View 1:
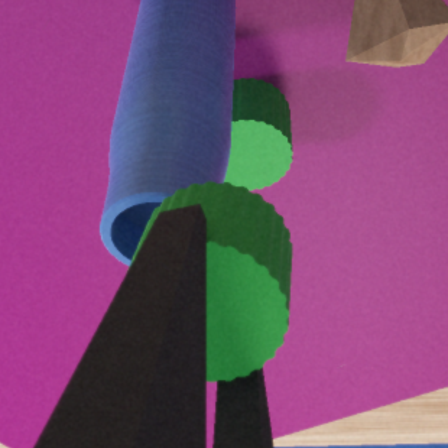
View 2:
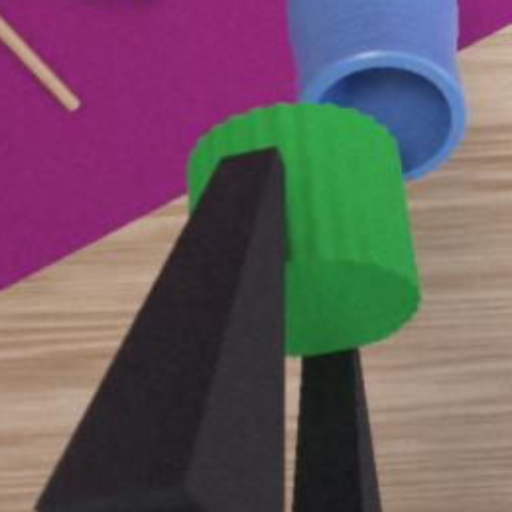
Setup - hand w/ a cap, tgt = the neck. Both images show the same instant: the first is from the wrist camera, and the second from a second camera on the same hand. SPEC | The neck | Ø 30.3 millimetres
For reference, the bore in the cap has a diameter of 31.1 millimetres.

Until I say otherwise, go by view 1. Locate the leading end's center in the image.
(218, 248)
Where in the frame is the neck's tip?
(159, 237)
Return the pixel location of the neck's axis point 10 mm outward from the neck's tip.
(155, 266)
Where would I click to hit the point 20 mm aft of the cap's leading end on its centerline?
(207, 294)
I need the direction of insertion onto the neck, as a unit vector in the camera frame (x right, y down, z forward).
[0.01, -0.71, 0.71]
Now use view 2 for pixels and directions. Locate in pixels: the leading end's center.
(294, 165)
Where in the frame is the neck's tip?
(381, 124)
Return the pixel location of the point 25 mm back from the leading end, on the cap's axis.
(305, 296)
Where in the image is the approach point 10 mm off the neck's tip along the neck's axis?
(384, 161)
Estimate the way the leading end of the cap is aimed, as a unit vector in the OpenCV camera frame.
[-0.10, -0.84, 0.54]
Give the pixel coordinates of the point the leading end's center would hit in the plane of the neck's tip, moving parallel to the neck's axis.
(294, 140)
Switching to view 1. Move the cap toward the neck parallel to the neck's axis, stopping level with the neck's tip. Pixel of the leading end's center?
(219, 228)
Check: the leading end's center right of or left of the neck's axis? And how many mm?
Right, 15 mm
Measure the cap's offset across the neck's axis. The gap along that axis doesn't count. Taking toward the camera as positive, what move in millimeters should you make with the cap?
-5 mm
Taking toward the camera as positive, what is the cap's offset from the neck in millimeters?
5 mm
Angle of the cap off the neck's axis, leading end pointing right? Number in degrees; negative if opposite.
6
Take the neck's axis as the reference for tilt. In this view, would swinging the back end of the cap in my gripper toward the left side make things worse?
Yes
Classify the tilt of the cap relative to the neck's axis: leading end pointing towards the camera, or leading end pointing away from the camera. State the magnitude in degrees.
Away, 16°
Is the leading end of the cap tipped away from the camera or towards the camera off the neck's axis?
Away
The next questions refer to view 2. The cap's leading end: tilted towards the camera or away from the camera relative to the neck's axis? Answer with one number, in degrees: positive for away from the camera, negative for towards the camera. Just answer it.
-17
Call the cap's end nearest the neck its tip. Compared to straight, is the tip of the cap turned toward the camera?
Yes
